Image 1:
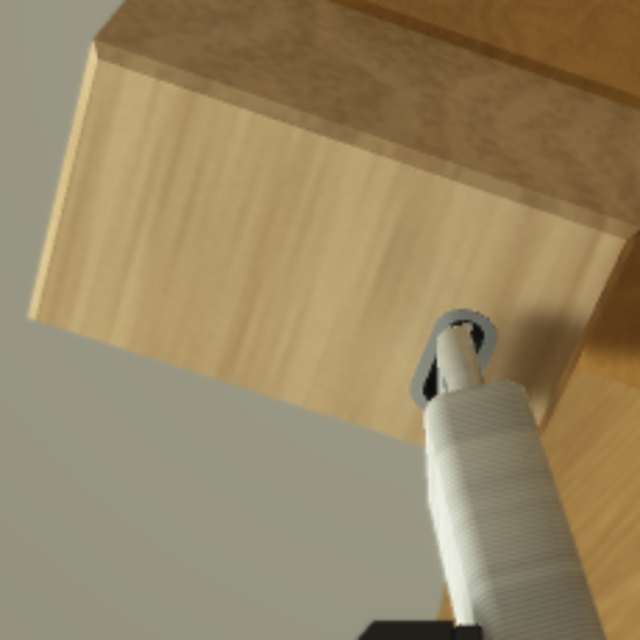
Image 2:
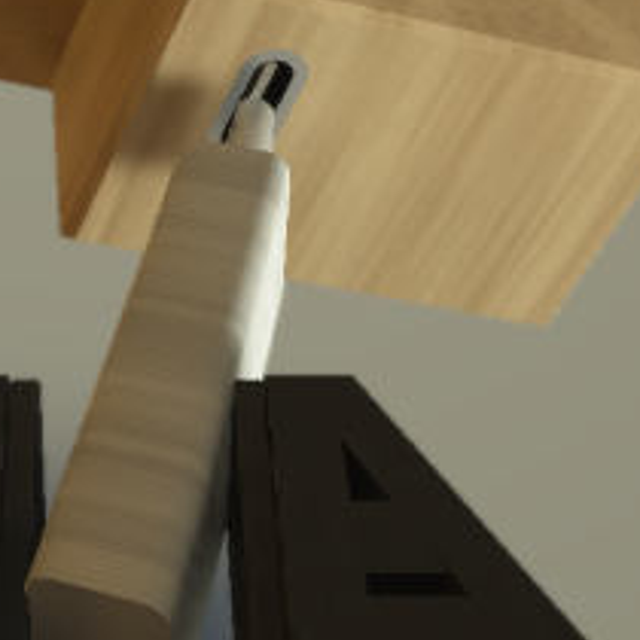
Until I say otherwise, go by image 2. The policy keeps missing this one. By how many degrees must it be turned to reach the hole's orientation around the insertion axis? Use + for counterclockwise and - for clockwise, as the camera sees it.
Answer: -20°
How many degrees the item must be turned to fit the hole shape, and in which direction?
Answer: 20° clockwise
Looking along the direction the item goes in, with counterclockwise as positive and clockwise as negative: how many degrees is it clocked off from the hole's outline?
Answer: 20°
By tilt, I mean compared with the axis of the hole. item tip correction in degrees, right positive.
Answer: -18
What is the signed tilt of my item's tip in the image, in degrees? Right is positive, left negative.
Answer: 18°
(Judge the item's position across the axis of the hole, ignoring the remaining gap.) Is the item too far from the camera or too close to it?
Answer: Too far from the camera, by 1.6 mm.
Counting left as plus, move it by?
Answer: -0.7 mm
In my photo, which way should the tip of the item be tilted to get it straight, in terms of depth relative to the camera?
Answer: Toward the camera
